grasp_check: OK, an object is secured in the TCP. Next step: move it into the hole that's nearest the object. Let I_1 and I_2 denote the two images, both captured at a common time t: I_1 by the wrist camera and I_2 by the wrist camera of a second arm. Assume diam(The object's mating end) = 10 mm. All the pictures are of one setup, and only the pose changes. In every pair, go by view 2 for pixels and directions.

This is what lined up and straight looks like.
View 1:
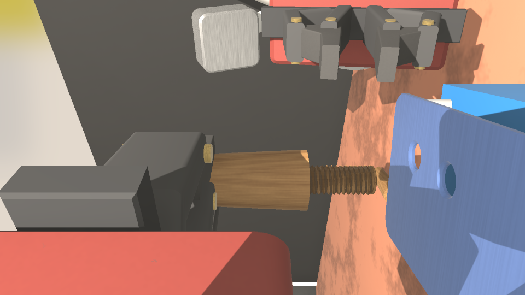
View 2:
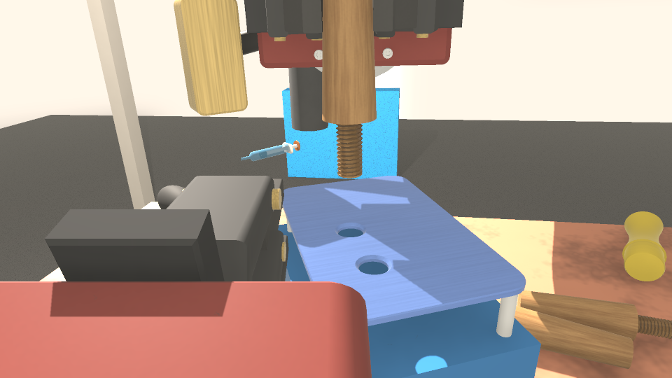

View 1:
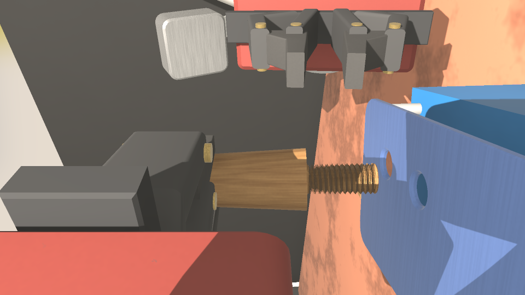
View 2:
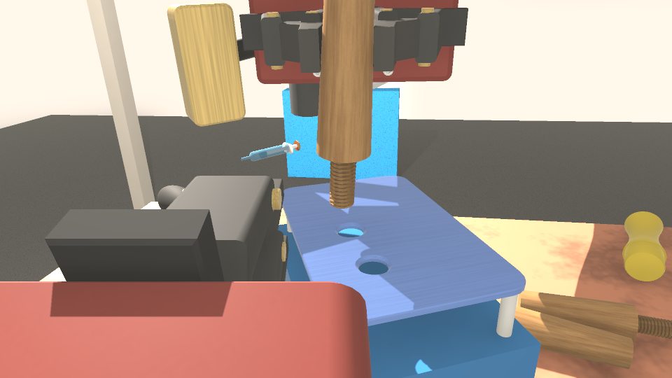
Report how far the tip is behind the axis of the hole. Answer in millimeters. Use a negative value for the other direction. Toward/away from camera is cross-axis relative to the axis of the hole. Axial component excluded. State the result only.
-2.5
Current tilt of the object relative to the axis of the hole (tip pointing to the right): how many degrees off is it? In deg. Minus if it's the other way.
-3

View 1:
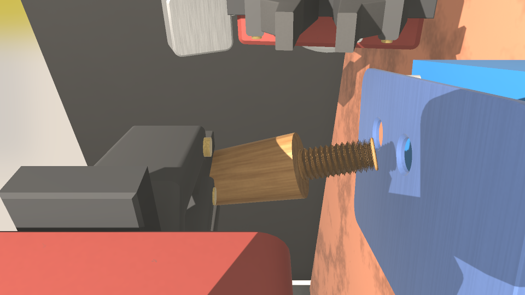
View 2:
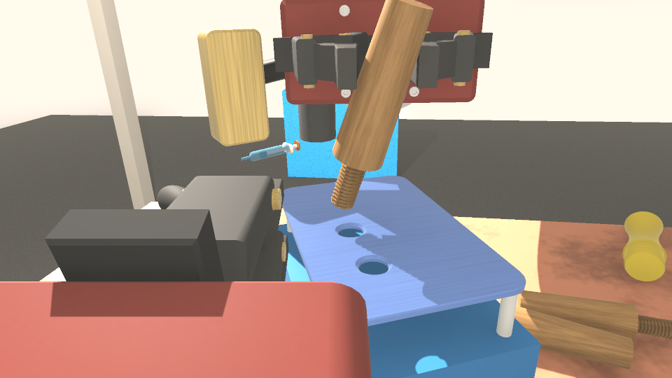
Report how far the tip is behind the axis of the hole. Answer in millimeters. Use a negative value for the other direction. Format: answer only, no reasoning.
4.7
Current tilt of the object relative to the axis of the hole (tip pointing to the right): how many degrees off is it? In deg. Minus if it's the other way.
-17

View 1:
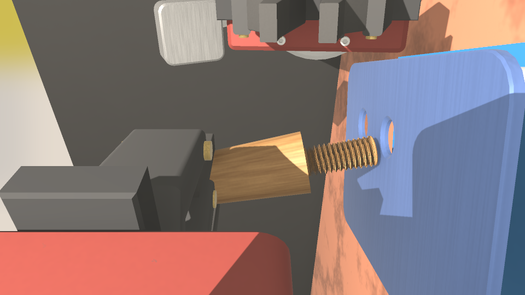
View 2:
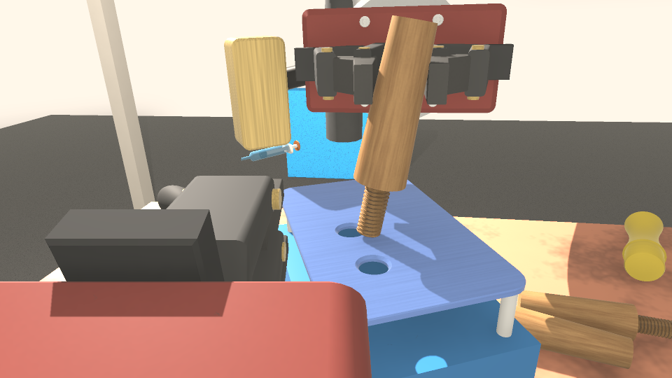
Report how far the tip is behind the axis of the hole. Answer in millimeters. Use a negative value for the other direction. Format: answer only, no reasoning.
-4.8
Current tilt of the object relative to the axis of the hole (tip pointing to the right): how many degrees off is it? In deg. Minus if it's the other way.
-11
